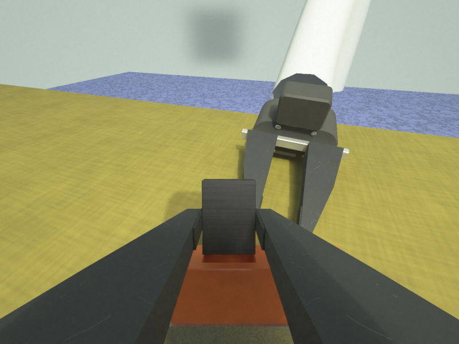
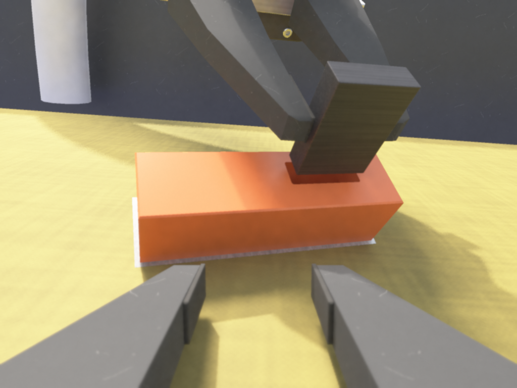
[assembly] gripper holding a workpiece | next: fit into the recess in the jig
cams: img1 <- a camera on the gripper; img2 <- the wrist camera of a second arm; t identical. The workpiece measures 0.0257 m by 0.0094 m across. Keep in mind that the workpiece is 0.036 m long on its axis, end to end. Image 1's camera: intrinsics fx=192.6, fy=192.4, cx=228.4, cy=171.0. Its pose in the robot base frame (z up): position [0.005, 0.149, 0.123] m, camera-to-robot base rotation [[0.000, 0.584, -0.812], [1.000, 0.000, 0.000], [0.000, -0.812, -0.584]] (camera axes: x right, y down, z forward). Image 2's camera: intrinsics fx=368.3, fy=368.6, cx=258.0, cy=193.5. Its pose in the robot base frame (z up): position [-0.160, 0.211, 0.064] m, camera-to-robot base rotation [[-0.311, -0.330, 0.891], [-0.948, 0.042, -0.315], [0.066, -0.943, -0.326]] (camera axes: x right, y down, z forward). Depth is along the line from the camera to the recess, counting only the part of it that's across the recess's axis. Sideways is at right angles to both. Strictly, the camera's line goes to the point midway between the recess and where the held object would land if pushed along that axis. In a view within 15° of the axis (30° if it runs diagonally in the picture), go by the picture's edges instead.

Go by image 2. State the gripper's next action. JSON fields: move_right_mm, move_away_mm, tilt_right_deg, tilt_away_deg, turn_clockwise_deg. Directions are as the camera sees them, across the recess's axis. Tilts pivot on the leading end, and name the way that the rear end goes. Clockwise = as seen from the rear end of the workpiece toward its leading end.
{"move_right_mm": 0.1, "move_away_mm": -0.3, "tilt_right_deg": 0, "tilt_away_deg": 0, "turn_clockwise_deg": 0}
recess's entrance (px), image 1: [229, 257]
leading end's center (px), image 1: [228, 250]
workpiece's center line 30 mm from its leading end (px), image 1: [228, 191]
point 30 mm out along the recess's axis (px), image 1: [229, 198]
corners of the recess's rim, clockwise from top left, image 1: [204, 252], [253, 252], [256, 262], [201, 262]
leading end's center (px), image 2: [326, 163]
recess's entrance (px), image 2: [322, 172]
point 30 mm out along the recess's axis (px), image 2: [359, 103]
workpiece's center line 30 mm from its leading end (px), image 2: [365, 91]
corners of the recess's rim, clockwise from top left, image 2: [284, 161], [350, 160], [360, 181], [292, 184]
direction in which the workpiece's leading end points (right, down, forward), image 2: [-0.22, 0.62, 0.76]
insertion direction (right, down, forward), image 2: [-0.22, 0.62, 0.76]
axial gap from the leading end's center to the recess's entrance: 3.8 mm
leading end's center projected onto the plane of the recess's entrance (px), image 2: [322, 171]
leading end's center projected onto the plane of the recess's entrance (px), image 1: [228, 257]
